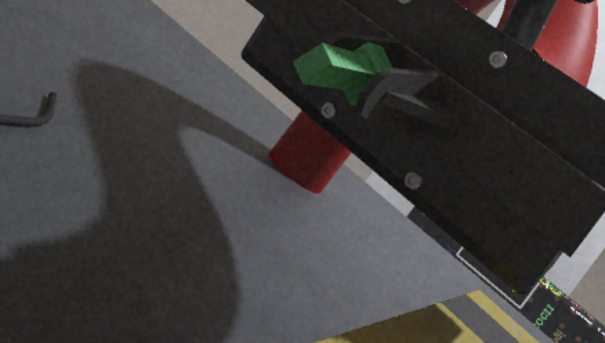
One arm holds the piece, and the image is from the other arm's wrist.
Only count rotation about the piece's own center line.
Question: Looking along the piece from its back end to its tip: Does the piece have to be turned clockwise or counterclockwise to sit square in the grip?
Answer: clockwise
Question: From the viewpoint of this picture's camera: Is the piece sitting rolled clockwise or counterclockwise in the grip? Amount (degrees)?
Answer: clockwise, 26 degrees
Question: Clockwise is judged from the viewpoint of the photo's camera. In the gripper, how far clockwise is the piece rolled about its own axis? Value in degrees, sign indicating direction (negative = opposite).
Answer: 26
